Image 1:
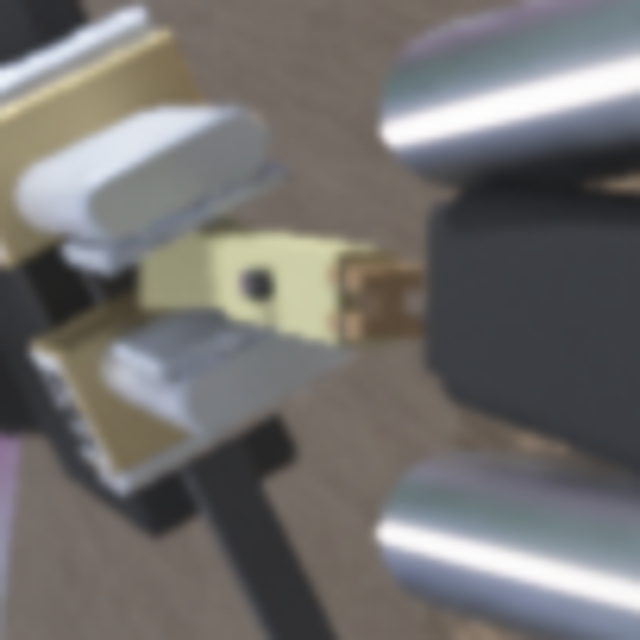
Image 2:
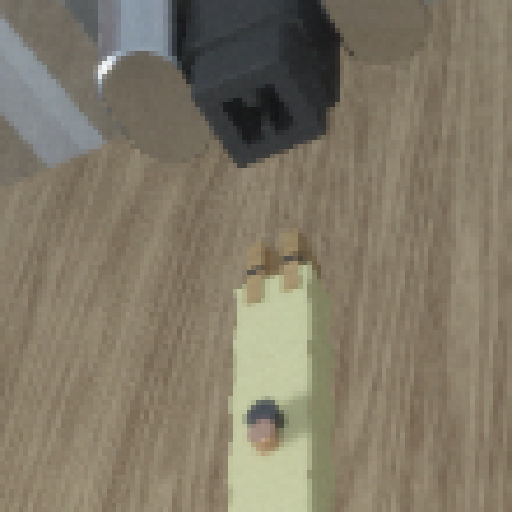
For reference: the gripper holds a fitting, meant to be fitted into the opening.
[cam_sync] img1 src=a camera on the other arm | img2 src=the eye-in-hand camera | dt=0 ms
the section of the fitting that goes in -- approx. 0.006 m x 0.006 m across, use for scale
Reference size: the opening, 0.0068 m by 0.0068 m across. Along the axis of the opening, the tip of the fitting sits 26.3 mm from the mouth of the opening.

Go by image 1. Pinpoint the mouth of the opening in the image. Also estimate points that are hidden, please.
(504, 287)
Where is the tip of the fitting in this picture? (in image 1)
(392, 304)
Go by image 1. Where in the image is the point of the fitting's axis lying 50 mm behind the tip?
(232, 270)
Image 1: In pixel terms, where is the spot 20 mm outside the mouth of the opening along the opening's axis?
(410, 265)
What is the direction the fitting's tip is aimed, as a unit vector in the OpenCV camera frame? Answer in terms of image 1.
[0.35, 0.08, -0.93]
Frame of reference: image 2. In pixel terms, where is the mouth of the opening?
(259, 115)
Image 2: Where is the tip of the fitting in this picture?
(284, 255)
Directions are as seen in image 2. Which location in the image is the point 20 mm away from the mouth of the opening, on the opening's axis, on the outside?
(251, 223)
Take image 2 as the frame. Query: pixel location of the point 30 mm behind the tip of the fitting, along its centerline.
(281, 464)
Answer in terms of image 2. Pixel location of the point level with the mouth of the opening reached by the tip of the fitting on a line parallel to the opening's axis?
(291, 109)
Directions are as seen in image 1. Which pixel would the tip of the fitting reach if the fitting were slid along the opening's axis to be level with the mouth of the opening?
(513, 339)
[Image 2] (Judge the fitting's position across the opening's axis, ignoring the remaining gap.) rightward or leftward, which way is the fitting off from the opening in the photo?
rightward
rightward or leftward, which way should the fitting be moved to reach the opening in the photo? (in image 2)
leftward
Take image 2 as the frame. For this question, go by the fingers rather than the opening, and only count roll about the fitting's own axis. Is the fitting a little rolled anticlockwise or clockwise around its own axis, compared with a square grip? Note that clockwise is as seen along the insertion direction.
anticlockwise
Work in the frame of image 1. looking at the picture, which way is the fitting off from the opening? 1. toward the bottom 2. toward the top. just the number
1
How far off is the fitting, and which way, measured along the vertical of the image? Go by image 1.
4 mm toward the bottom
